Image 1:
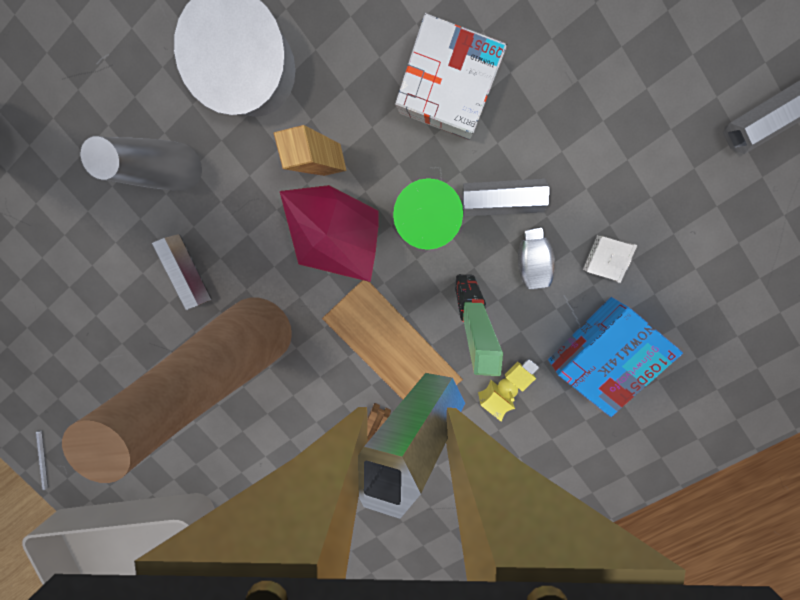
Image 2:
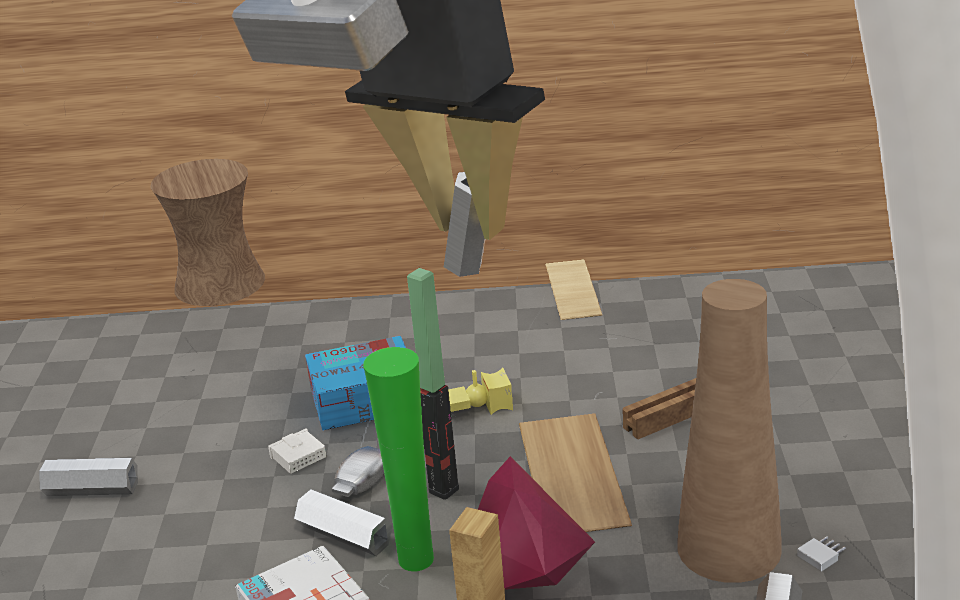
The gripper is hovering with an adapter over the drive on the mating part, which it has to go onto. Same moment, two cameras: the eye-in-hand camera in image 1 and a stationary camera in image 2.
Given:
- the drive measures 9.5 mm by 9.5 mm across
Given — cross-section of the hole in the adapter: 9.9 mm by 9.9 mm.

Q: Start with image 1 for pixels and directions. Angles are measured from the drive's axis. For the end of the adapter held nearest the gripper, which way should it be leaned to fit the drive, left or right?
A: right

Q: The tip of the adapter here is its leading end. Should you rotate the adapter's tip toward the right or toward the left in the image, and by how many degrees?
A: Toward the left, 15°

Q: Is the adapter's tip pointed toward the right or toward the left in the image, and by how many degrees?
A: Toward the right, 15°

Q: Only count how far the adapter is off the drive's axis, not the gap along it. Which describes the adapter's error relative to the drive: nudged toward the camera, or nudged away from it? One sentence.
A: It's nudged away from the camera.

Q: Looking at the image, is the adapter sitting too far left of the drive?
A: Yes

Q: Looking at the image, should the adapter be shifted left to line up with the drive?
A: No

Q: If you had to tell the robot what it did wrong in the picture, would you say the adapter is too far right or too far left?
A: I'd say it's too far left.

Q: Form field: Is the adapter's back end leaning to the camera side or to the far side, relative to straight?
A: The back end leans 5° to the camera side.

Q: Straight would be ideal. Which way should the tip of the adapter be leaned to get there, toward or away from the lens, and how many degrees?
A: Toward the lens, 5°
